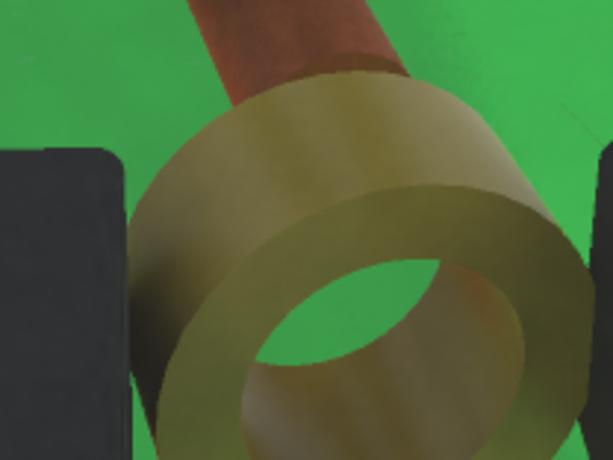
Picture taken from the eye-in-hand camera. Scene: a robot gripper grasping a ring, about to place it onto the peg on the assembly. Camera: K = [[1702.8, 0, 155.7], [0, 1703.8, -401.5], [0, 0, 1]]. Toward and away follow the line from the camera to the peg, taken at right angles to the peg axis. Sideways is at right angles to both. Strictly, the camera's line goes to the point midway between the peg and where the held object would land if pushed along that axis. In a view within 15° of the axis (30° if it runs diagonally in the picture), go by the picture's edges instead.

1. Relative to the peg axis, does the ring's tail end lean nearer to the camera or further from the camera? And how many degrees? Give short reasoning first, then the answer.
Leading end at [319, 252]
10 mm back along its center line: [409, 436]
If it were straight, that would be at [410, 454]
The difference has a component of 14.7 px nearer to the camera
At about 18.71 px/mm, that's 14.7 / 18.71 = 0.8 mm
Its tail end leans asin(0.8 / 10) = 5° that way, so its leading end points further from the camera
So: 5 degrees nearer
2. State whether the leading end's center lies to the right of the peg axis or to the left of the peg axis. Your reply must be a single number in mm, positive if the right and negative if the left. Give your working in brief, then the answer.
Leading end at [319, 252], peg at [337, 125]
Gap along the axis ≈ 7.8 mm
Pushed straight on, it lands at [263, 128]
Its miss has a component of 67.6 px to the left
Scale that way ≈ 22.04 px/mm
Offset = 67.6 / 22.04 = 3.1 mm
So: -3.1
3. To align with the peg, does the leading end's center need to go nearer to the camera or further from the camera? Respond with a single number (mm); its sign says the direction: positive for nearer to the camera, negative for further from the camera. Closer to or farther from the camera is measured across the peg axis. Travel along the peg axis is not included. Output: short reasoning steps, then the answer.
Leading end at [319, 252], peg at [337, 125]
Gap along the axis ≈ 7.8 mm
Pushed straight on, it lands at [263, 128]
Its miss has a component of 30.5 px nearer to the camera
Scale that way ≈ 16.63 px/mm
Offset = 30.5 / 16.63 = 1.8 mm
So: -1.8
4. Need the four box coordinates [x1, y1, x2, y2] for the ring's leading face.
[113, 67, 515, 425]
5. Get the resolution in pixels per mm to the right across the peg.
21.9
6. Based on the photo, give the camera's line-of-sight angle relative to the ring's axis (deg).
43
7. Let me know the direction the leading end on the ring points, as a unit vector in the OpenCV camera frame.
[-0.23, -0.30, 0.92]
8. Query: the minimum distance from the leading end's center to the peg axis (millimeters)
3.6
